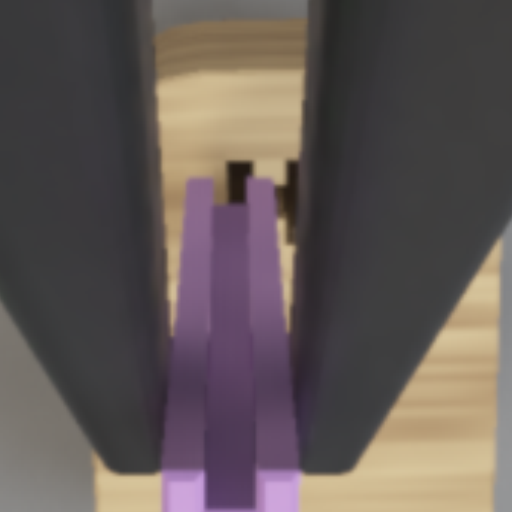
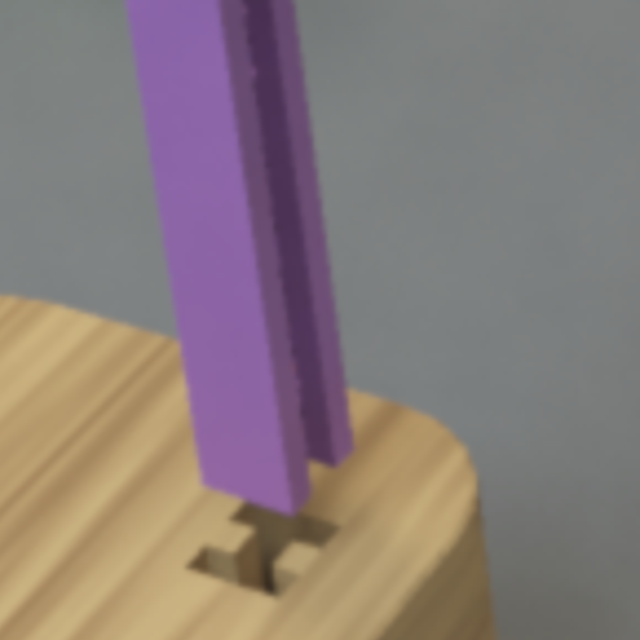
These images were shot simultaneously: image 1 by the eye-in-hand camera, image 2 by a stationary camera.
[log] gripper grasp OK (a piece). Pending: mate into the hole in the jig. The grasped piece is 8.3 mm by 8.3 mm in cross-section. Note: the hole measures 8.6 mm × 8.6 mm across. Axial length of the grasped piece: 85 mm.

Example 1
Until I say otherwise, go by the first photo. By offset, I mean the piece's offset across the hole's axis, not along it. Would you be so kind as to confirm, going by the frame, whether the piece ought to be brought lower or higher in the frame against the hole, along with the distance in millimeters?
Higher, 0.7 mm
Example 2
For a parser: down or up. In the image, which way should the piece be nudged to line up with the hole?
up
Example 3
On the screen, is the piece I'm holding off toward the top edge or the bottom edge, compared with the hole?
bottom
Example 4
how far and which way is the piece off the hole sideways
4.0 mm left
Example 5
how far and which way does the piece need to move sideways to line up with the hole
4.0 mm right
